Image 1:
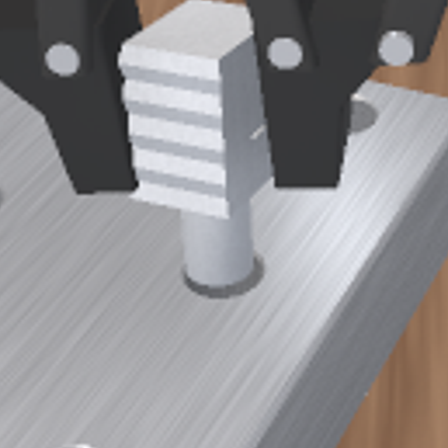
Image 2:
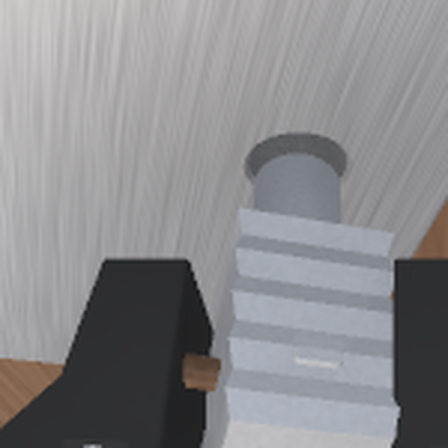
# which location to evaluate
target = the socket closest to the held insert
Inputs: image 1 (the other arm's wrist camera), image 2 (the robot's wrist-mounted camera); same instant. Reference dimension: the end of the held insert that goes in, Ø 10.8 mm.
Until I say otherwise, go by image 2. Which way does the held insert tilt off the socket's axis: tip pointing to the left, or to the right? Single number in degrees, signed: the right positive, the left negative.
1
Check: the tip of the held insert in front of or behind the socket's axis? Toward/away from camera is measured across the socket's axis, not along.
Behind
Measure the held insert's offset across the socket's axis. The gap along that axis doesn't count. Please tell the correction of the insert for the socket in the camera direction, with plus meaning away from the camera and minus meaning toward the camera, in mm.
-1 mm
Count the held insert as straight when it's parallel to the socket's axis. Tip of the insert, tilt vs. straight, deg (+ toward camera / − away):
-10°
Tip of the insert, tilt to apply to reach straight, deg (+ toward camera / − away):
10°
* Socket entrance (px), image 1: [223, 270]
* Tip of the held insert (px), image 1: [219, 269]
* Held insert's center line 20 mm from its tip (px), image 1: [212, 156]
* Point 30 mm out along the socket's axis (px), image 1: [207, 116]
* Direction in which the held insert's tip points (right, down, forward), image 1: [-0.01, 0.88, 0.47]
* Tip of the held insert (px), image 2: [297, 184]
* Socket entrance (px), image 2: [297, 167]
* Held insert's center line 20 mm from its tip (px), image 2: [294, 311]
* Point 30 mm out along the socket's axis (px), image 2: [300, 392]
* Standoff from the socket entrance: 2 mm
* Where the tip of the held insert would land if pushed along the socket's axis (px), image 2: [297, 174]
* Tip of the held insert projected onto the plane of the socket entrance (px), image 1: [220, 276]
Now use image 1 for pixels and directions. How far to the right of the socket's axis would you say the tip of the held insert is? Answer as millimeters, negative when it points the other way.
-1
